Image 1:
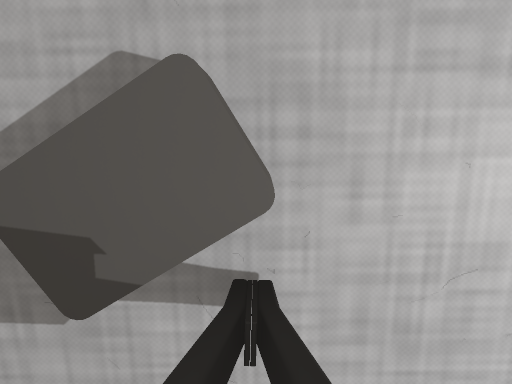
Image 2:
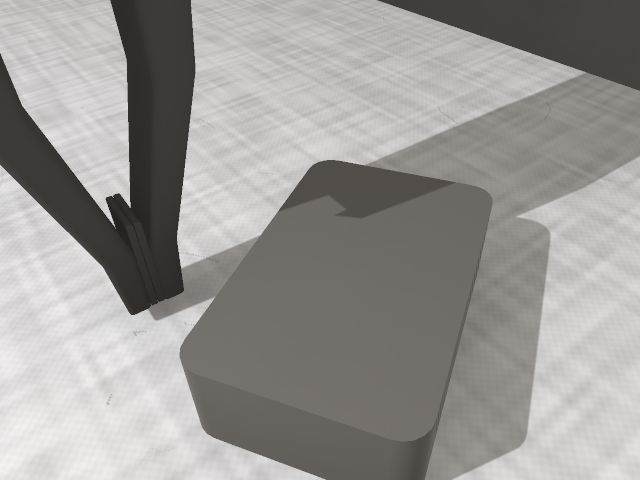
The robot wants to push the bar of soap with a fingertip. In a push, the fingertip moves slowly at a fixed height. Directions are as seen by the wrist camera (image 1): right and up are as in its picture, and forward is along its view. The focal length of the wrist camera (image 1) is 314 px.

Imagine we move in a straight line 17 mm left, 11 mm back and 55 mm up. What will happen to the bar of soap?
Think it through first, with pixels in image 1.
The push goes from [252, 297] to [210, 173].
In image 1, it goes mostly up.
The center of mass is at [138, 190]. Projected to the push's height, it's at [145, 187].
The push's line passes right of the center of mass.
Pushing up, right of the center of mass, turns it counterclockwise.
Answer: It slides, and turns counterclockwise by about 30° (seen from above).
